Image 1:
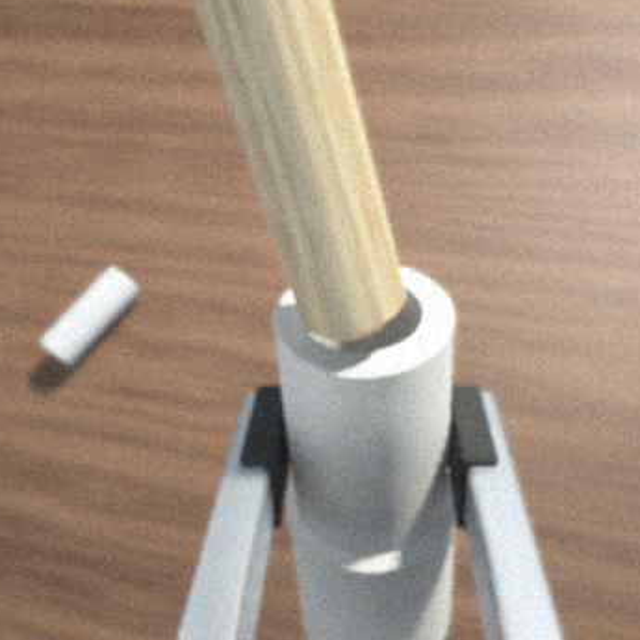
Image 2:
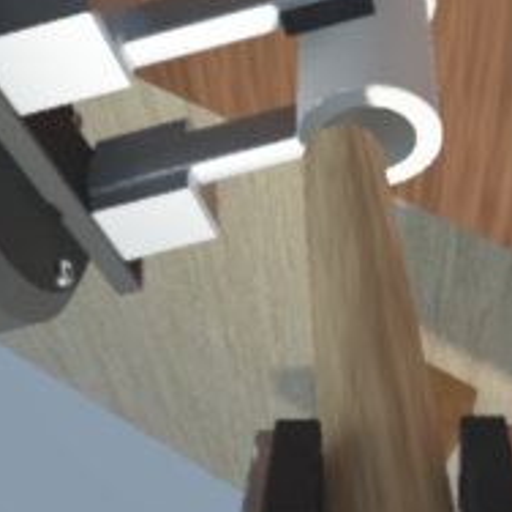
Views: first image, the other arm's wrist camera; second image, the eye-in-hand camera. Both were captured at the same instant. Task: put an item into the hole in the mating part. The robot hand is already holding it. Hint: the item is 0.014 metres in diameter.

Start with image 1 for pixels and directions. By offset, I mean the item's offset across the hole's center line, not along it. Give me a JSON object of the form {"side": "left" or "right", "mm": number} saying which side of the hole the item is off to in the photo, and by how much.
{"side": "left", "mm": 1}
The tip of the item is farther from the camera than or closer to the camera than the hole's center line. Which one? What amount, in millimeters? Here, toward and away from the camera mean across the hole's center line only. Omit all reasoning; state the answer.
5 mm closer
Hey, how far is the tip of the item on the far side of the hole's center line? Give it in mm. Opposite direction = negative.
-5
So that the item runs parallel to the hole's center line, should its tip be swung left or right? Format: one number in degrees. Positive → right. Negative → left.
-12
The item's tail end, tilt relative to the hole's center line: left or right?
Left
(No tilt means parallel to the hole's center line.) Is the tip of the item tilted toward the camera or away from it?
toward
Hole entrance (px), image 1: (363, 311)
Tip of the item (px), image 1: (357, 318)
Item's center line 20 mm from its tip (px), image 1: (314, 175)
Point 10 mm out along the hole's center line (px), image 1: (360, 249)
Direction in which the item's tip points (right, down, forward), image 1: [0.25, 0.90, 0.35]
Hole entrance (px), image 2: (369, 140)
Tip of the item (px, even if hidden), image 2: (341, 153)
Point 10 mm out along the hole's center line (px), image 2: (370, 185)
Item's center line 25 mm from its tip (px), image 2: (354, 248)
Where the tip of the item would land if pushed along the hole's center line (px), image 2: (341, 142)
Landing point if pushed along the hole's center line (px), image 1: (357, 333)
